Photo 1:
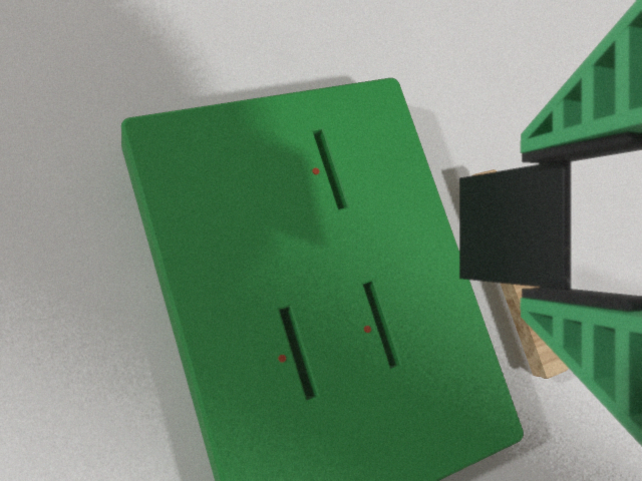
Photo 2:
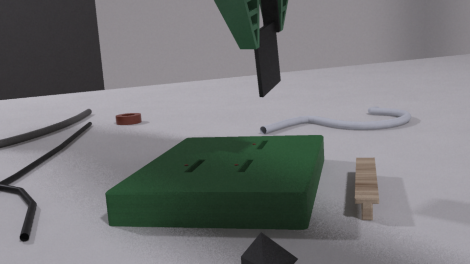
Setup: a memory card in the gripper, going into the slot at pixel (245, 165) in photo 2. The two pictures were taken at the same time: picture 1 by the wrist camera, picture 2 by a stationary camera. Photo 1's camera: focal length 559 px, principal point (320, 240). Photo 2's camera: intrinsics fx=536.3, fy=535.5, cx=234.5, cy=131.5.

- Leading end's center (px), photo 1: (462, 228)
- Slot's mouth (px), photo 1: (381, 324)
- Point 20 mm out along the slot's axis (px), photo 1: (415, 316)
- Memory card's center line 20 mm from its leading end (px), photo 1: (522, 226)
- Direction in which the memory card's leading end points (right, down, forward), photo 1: [-0.37, 0.00, 0.93]
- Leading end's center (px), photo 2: (270, 89)
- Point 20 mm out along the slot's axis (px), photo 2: (243, 125)
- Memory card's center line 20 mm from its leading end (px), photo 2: (266, 50)
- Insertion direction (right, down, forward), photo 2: [0.06, 0.98, 0.18]
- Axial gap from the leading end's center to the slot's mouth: 35.3 mm
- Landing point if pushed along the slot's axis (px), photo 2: (274, 156)
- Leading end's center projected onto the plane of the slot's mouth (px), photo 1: (397, 258)

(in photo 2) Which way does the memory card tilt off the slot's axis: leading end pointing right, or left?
Right

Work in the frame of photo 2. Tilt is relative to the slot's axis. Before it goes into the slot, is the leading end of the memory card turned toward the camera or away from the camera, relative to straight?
away

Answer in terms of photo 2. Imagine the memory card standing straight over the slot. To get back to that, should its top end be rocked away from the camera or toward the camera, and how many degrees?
Away from the camera, 13.2 degrees.

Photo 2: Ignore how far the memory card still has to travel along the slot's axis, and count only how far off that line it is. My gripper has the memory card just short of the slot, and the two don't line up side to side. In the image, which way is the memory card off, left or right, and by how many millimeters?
Right, 14.4 mm

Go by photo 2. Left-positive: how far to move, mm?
14.4 mm

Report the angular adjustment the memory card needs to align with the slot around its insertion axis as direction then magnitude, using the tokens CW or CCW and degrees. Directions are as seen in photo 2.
CCW 13.9

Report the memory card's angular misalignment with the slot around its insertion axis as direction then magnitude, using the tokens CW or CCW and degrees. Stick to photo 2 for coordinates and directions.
CW 13.9

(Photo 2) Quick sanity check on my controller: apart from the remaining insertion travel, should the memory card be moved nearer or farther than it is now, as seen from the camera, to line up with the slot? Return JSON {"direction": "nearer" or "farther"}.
{"direction": "nearer"}
